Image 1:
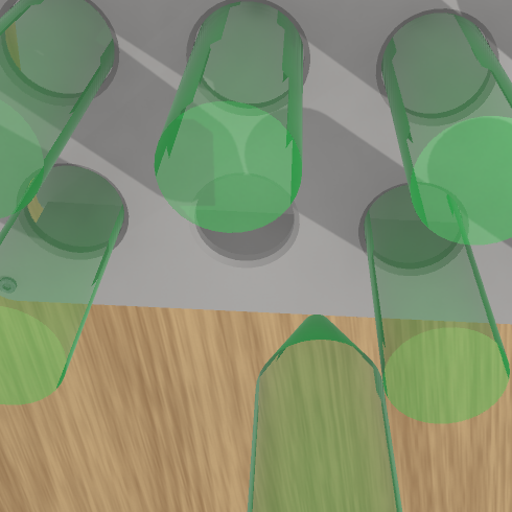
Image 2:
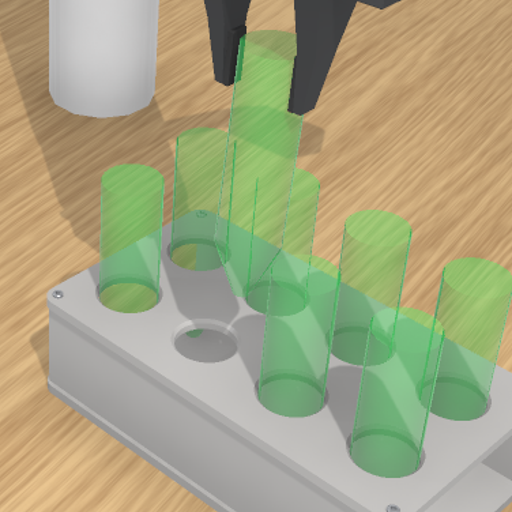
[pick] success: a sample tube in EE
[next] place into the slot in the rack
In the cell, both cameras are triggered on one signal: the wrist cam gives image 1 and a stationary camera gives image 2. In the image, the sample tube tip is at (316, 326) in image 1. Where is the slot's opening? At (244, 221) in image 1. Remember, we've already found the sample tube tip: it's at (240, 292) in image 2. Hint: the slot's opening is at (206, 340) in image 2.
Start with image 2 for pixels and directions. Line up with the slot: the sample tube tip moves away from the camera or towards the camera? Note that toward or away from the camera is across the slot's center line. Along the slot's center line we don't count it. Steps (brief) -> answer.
Image 2: tip at (240, 292), slot at (206, 340)
Image 1: tip at (316, 326), slot at (244, 221)
Let g be the gap along the axis, d the offset away from image 2's camera, and s the offset to the right in image 2
s ≈ 11.9 mm
In image 2 it looks 19.0 mm out along the axis: 0.78 g + 0.62 d - 0.01 s = 19.0
In image 1 it looks 21.0 mm out along the axis: 0.52 g - 0.62 d - 0.59 s = 21.0
Solving: g = 36.3 mm, d = -14.8 mm
Answer: away
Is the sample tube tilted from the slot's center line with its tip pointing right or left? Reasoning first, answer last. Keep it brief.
Tip at (240, 292)
50 mm back along its center line: (257, 178)
If it were straight, that would be at (251, 180)
The difference has a component of 6.3 px right
At about 2.81 px/mm, that's 6.3 / 2.81 = 2.2 mm
Its back end leans asin(2.2 / 50) = 3° that way, so its tip points left
Answer: left
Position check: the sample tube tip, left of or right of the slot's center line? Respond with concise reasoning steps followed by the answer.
Tip at (240, 292), slot at (206, 340)
Gap along the axis ≈ 36.3 mm
Pushed straight in, it lands at (234, 366)
Its miss has a component of 30.0 px right
Scale that way ≈ 2.52 px/mm
Offset = 30.0 / 2.52 = 11.9 mm
Answer: right
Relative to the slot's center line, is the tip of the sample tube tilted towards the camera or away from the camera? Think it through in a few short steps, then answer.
Tip at (240, 292)
50 mm back along its center line: (257, 178)
If it were straight, that would be at (251, 180)
The difference has a component of 3.2 px away from the camera
At about 1.46 px/mm, that's 3.2 / 1.46 = 2.2 mm
Its back end leans asin(2.2 / 50) = 3° that way, so its tip points towards the camera
Answer: towards
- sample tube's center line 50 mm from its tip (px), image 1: (323, 497)
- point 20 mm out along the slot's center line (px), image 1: (238, 265)
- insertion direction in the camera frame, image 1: [0.00, -0.50, 0.87]
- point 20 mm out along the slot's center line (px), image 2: (209, 300)
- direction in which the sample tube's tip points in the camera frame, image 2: [-0.06, 0.85, 0.53]
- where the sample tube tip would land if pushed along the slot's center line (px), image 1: (315, 239)
